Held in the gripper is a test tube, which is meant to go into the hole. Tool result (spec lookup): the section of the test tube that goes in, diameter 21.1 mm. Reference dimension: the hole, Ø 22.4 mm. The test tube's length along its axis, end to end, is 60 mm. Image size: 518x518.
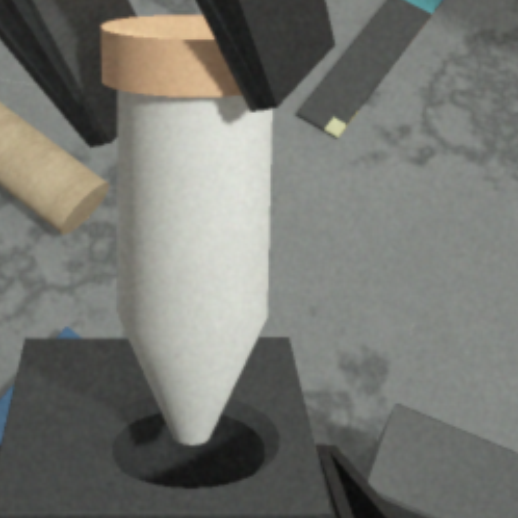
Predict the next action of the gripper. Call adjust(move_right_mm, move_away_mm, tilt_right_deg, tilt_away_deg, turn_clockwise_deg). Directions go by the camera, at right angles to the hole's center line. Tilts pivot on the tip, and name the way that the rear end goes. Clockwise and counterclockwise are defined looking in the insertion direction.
adjust(-0.3, 0.4, 0, -4, 0)
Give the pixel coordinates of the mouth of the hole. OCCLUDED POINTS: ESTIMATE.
(188, 436)
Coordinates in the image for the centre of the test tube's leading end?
(191, 436)
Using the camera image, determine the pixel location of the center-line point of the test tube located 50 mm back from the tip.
(194, 96)
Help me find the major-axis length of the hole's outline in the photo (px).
154 px
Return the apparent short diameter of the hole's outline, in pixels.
81 px
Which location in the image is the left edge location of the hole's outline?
(112, 435)
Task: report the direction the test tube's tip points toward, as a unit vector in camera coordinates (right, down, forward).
[0.00, 0.98, 0.22]
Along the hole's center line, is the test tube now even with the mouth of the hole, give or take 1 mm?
Yes
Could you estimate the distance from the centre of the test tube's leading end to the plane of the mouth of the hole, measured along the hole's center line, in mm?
0.3 mm
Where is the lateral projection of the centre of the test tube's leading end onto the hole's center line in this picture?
(188, 434)
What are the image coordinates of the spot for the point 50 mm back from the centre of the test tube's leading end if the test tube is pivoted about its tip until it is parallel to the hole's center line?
(192, 103)
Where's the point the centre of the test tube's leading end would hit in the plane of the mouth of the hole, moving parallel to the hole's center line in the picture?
(191, 438)
